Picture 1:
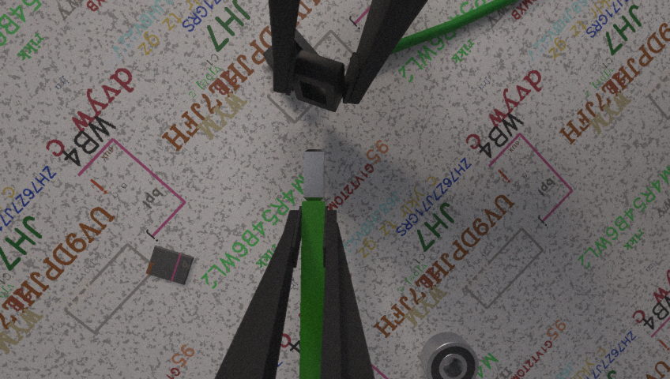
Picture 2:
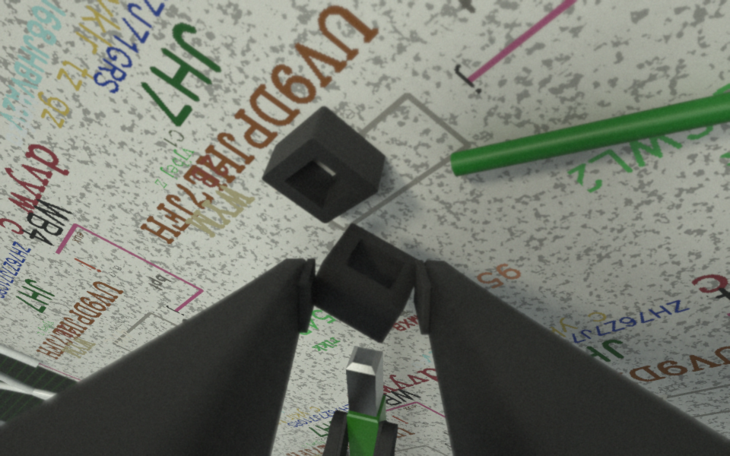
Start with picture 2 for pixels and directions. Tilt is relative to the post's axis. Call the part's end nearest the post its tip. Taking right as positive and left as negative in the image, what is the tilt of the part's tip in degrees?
-24°
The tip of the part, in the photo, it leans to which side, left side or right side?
left
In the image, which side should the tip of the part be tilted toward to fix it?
Right
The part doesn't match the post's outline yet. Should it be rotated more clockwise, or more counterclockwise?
It should be rotated more counterclockwise.
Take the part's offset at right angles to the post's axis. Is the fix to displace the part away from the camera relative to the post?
Yes
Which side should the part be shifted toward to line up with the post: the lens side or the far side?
the far side
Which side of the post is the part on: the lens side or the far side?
the lens side
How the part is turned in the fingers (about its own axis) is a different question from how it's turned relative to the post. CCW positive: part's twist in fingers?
-19°
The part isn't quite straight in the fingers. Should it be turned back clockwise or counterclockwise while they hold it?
It should be turned back counterclockwise, 19 degrees.
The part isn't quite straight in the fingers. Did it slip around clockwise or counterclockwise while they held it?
It slipped around clockwise, 19 degrees.
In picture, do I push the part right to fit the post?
Yes
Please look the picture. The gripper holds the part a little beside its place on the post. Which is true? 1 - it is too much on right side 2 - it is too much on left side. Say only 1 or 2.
2
